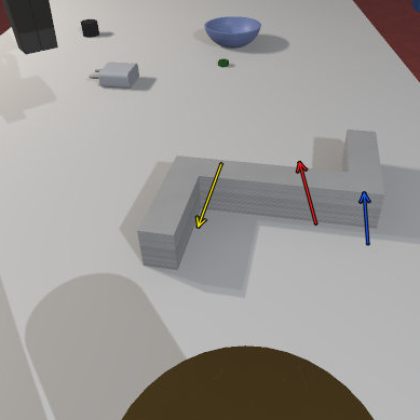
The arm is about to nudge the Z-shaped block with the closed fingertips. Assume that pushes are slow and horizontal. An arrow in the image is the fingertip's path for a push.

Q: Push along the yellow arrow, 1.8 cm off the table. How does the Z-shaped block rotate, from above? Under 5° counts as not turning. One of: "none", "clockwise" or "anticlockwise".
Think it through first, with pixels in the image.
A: The push goes from (221, 163) to (198, 226).
In the image, it goes mostly down.
The center of mass is at (273, 190).
The push's line passes left of the center of mass.
Pushing down, left of the center of mass, turns it counterclockwise.
Answer: anticlockwise
